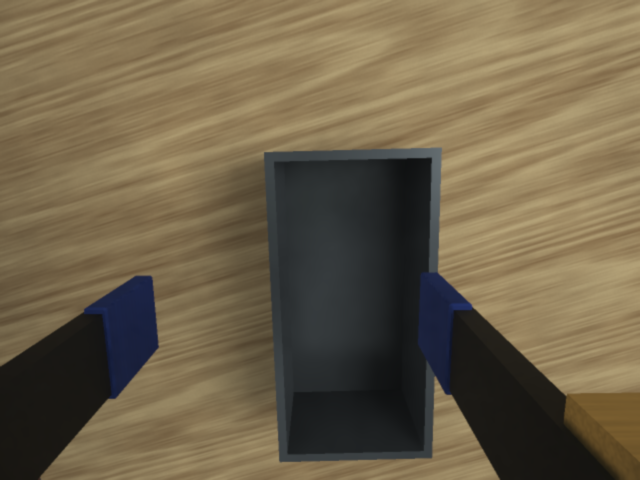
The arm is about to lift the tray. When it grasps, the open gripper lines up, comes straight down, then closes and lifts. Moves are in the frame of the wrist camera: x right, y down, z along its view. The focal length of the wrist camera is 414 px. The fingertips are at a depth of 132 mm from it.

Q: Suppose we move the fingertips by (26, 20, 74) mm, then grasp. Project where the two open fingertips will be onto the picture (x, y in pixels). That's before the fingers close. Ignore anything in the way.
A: (267, 326) and (436, 324)

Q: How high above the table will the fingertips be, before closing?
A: 37 mm

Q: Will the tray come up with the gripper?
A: Yes

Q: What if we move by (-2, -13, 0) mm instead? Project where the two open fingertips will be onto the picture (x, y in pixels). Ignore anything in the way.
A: (151, 271) and (413, 268)

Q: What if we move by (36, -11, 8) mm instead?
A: (272, 276) and (520, 273)
